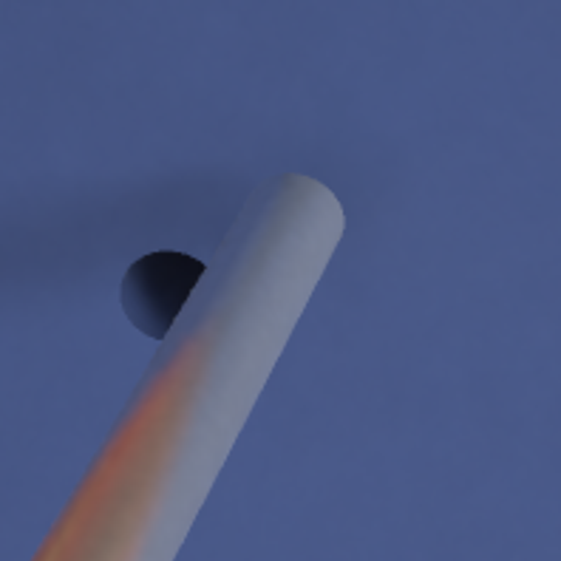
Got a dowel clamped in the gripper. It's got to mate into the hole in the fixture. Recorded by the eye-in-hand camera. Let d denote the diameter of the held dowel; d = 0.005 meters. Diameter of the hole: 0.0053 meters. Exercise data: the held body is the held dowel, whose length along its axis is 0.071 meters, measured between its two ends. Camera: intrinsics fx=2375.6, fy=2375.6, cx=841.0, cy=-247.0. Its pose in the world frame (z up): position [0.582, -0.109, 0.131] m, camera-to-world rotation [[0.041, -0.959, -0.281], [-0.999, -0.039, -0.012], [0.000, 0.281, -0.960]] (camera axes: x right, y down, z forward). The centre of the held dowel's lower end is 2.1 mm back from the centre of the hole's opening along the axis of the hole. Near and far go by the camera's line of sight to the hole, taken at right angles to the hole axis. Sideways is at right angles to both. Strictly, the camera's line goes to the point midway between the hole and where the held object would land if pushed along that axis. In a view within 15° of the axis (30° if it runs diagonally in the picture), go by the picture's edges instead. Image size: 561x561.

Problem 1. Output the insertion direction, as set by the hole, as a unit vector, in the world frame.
[0.00, 0.00, -1.00]
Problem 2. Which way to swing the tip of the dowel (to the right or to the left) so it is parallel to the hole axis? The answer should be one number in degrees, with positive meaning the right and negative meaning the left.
-2.3
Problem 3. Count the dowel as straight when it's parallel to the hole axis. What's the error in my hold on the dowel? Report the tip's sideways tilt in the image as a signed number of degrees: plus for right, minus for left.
2.3°
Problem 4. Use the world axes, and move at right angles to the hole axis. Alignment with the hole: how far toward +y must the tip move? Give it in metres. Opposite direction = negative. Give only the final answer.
+0.0070
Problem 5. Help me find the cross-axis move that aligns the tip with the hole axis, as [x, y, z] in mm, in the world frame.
[-6.0, 7.0, 0.0]
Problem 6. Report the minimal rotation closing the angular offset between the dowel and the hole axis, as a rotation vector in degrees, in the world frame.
[5, 5, 0]
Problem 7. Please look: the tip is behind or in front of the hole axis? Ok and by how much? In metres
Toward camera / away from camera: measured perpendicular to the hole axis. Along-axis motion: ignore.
In front, 0.0084 m
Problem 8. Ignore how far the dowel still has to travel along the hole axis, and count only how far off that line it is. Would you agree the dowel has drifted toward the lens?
Yes
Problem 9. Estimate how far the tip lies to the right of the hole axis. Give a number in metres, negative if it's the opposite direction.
+0.0038
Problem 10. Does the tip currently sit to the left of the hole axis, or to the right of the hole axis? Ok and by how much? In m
Right, 0.0038 m
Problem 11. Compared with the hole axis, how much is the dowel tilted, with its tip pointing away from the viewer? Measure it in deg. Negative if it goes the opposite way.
-6.7
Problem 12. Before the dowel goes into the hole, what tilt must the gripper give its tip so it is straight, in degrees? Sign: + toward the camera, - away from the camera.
-6.7°
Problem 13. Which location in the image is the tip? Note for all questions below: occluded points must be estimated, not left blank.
(295, 216)
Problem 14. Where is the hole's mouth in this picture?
(171, 296)
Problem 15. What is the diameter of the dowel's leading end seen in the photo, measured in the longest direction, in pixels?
100 px
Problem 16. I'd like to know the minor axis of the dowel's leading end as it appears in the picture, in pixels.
82 px
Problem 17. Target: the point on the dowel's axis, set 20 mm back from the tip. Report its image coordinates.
(152, 471)
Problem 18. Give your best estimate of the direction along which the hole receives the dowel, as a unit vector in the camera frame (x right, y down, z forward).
[0.00, -0.28, 0.96]
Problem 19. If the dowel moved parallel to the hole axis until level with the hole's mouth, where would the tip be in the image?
(304, 197)
